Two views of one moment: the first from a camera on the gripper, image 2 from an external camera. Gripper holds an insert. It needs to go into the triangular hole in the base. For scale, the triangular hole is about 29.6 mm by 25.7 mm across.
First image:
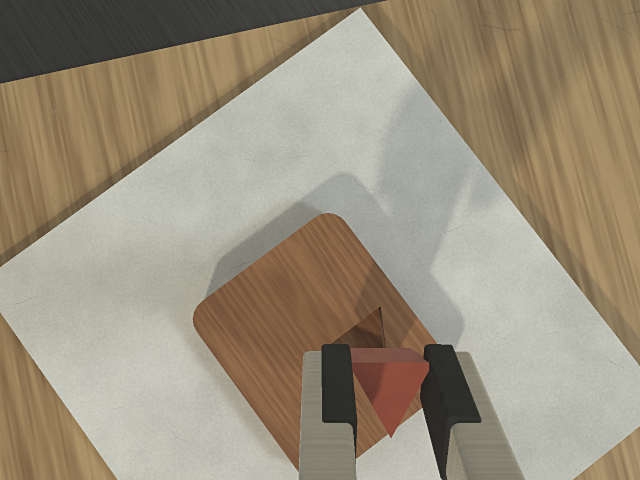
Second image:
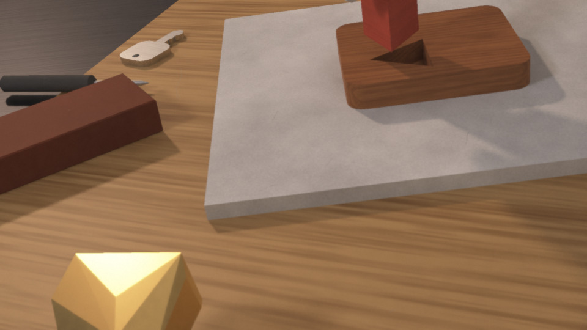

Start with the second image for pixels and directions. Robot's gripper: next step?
Turn the insert 37.0 deg counterclockwise, as seen from its back end. Shift the insert 6.7 mm right. Then guide it straight in.
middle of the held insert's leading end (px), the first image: [376, 368]
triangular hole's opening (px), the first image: [362, 349]
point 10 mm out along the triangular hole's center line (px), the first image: [364, 352]
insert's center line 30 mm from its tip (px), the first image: [386, 382]
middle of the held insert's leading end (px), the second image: [391, 38]
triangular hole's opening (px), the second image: [408, 54]
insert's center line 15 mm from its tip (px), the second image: [388, 5]
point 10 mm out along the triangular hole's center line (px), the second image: [406, 33]
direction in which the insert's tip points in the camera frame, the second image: [0.13, 0.85, 0.52]
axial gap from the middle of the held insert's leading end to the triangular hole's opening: 8.6 mm
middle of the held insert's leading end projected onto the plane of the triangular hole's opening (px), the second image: [392, 56]
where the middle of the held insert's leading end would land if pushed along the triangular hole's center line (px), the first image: [373, 365]

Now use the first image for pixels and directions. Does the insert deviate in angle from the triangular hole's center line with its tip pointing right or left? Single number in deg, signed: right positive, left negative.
0.0
